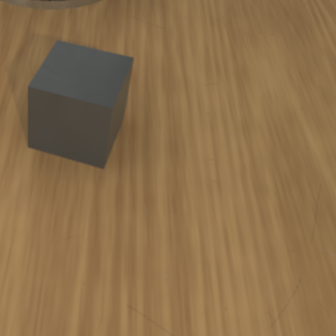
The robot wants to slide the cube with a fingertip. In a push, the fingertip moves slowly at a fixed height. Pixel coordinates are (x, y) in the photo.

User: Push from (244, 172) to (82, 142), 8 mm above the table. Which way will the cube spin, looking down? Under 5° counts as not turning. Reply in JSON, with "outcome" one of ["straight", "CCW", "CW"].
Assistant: {"outcome": "CW"}
